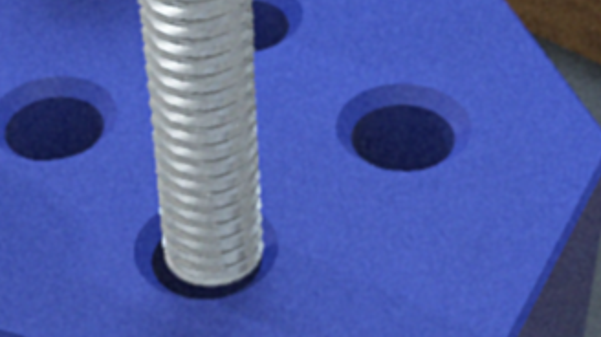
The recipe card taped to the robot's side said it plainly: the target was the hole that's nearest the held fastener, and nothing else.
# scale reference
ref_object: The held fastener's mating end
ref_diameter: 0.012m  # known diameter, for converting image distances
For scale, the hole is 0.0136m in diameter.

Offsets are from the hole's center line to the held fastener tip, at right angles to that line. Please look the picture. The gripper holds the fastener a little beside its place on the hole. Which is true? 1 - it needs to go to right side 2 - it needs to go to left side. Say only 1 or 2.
2
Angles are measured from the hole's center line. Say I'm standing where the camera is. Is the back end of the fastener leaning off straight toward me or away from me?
Away
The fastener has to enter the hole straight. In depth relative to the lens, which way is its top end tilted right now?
Away from the lens
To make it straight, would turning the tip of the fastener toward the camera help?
No
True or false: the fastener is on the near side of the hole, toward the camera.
True
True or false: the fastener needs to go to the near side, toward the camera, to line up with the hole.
False
